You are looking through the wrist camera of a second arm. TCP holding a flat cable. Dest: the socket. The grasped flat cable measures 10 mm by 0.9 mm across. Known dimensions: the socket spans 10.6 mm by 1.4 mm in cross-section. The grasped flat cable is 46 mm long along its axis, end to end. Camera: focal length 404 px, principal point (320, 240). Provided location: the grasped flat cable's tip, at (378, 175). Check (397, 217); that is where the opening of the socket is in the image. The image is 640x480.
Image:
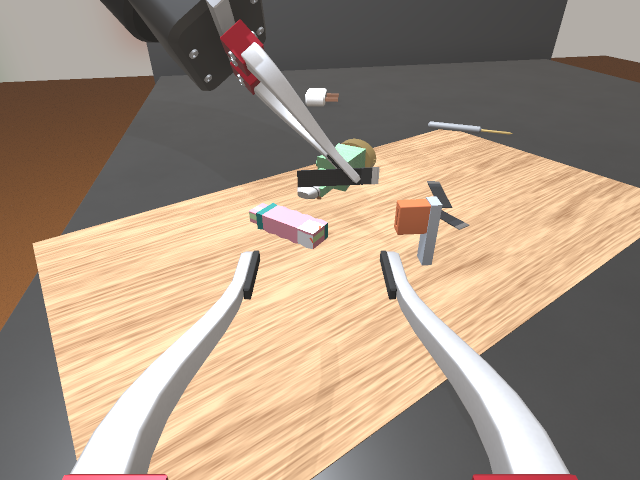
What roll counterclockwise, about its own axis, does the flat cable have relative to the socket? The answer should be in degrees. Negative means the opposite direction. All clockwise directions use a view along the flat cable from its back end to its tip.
0
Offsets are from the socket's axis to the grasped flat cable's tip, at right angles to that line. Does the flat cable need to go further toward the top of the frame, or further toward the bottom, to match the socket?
Further toward the bottom
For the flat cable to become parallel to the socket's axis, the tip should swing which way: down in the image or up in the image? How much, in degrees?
0 degrees
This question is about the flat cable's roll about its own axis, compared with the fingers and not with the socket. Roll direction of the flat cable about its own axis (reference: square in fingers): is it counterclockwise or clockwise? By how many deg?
31 degrees clockwise
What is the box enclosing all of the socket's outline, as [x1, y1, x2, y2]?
[395, 208, 398, 226]
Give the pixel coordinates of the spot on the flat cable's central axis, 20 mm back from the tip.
(343, 177)
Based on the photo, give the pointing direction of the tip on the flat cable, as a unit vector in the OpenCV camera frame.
[1.00, -0.05, 0.06]
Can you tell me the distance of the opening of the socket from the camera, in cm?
23.2 cm
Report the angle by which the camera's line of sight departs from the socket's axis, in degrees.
75
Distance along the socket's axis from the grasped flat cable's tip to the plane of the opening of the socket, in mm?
9.5 mm
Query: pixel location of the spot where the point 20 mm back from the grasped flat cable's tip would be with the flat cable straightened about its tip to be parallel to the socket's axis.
(343, 176)
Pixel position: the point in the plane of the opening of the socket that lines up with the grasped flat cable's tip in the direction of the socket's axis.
(395, 174)
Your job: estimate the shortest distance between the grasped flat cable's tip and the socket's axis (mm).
23.9
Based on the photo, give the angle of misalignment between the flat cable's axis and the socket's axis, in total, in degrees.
0
